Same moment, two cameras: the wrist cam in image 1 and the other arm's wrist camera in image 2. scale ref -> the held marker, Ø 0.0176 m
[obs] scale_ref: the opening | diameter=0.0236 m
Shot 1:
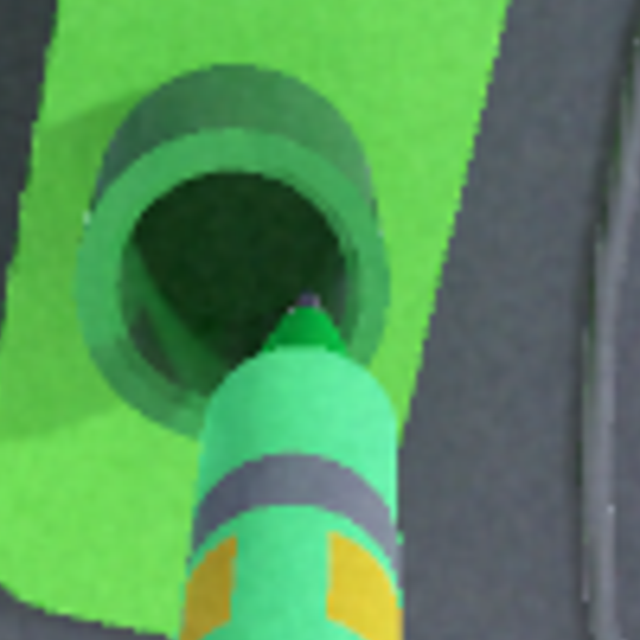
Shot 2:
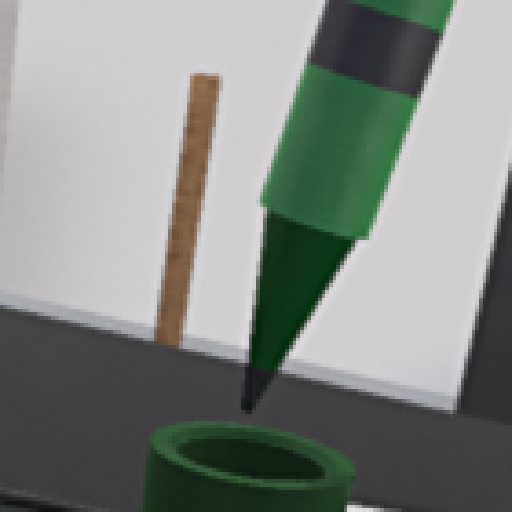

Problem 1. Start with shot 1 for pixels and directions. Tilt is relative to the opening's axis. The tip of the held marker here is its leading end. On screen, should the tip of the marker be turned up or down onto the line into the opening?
down
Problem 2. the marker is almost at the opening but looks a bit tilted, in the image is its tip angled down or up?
its tip is angled up.
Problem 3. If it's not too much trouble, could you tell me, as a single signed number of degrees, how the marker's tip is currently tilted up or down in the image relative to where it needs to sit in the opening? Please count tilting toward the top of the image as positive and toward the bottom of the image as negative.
+9°
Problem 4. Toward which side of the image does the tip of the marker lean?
Right
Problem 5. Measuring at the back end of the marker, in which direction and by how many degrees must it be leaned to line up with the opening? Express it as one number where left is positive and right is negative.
-2°
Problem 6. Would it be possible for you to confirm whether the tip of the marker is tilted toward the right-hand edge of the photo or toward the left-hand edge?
It is tilted toward the right-hand edge.
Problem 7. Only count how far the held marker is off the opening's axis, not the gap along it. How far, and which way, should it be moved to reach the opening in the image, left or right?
8 mm left
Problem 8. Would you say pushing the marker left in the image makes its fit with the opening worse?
No
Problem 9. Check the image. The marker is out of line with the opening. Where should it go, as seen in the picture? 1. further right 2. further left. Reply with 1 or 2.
2
